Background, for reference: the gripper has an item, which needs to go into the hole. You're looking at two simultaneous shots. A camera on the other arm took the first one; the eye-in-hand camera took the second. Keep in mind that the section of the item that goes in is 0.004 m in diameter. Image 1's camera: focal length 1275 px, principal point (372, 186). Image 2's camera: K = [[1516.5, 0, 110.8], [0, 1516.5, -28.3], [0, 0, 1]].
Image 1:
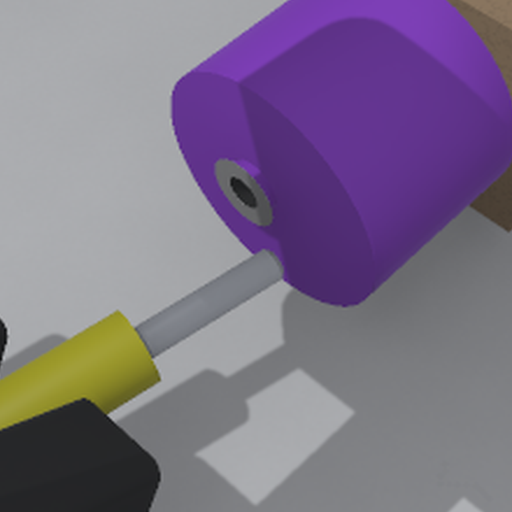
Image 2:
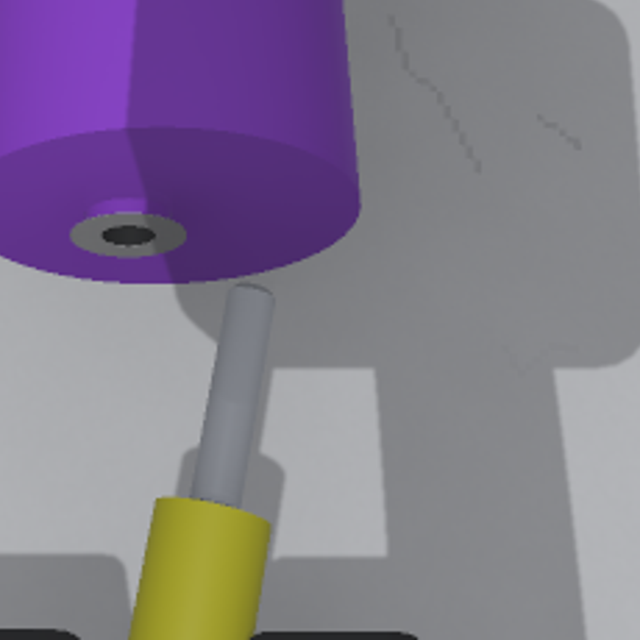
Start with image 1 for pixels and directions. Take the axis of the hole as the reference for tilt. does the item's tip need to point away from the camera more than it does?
yes

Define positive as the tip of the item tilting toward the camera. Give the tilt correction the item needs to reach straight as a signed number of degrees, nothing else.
-9

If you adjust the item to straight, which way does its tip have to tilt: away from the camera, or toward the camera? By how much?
Away from the camera, 9 degrees

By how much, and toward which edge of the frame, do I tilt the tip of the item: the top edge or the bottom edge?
9° toward the top edge

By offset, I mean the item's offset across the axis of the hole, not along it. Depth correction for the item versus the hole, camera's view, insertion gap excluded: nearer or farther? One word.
farther

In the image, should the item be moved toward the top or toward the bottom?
Top

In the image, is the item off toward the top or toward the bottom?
Bottom

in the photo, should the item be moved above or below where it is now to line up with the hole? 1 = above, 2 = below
1
